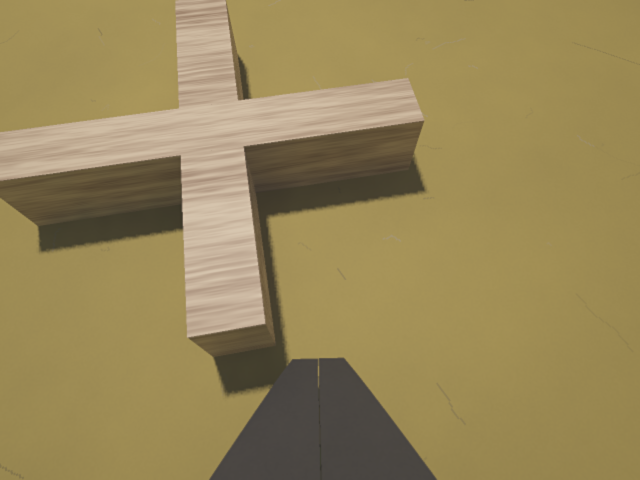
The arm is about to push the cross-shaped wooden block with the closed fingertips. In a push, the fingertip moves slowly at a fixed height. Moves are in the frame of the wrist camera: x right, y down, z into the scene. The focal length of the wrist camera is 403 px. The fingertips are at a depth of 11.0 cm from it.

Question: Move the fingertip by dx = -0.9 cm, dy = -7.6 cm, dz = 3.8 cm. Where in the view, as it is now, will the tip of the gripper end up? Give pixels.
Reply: [294, 127]

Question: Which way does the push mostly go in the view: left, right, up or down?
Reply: up

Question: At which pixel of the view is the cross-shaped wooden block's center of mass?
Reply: [219, 153]

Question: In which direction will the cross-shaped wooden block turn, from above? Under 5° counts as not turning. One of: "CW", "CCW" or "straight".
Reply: CCW
